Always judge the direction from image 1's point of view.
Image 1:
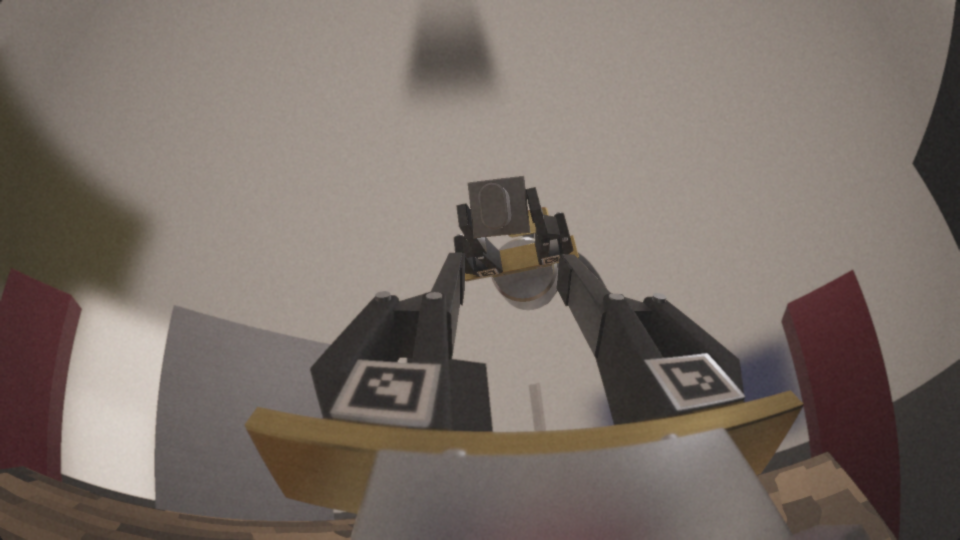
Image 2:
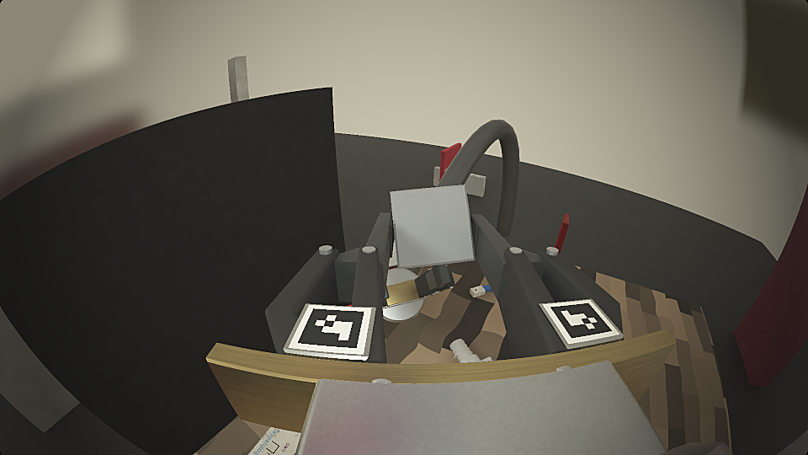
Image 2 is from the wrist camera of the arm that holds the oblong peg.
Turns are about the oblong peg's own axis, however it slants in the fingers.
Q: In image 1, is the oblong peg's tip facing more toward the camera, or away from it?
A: toward

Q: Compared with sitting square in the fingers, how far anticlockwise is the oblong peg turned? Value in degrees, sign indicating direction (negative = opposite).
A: -7

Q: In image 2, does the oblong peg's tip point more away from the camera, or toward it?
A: away
